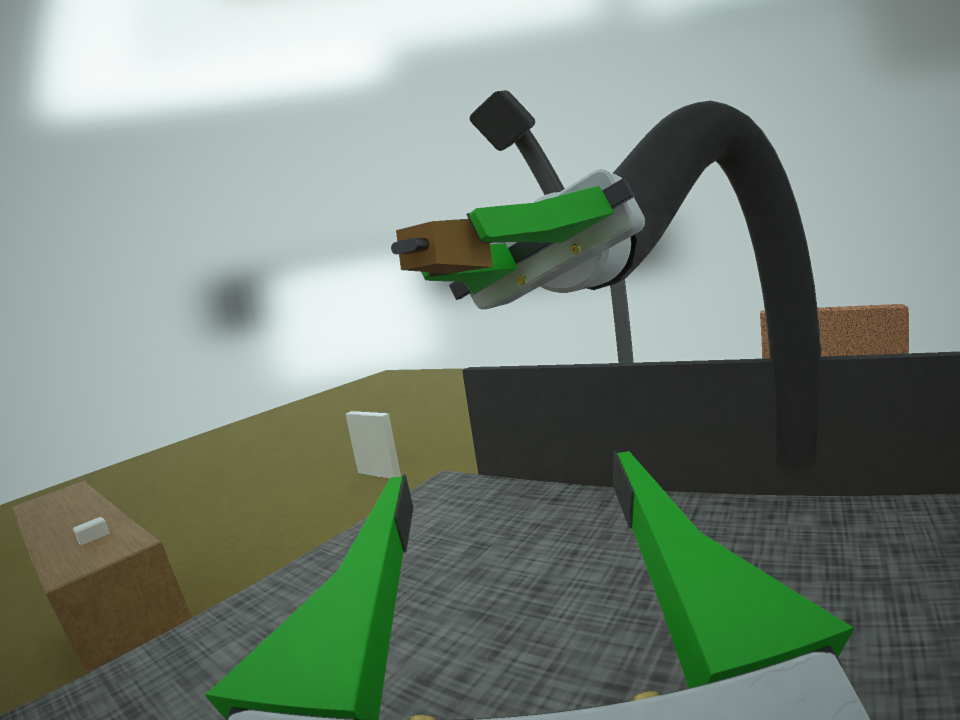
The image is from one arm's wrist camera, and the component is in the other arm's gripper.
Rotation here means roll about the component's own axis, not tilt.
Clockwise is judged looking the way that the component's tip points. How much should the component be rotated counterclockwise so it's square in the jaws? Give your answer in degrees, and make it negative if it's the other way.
-20.7
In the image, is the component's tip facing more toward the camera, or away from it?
toward
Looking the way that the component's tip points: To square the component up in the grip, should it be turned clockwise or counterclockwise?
clockwise
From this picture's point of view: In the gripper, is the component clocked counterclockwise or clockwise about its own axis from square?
clockwise
